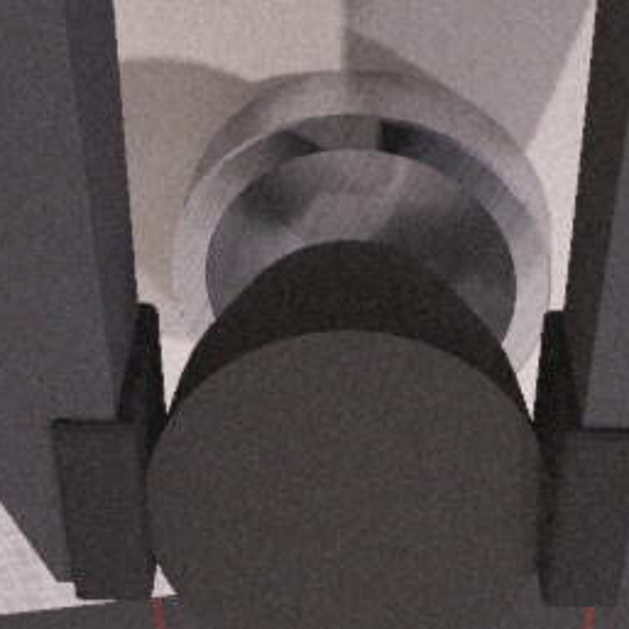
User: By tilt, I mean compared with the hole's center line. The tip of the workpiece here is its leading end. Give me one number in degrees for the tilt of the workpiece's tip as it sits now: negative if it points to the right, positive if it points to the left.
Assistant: +3.8°
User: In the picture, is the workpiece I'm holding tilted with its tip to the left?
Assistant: Yes
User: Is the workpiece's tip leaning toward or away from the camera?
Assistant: It's leaning away from the camera.
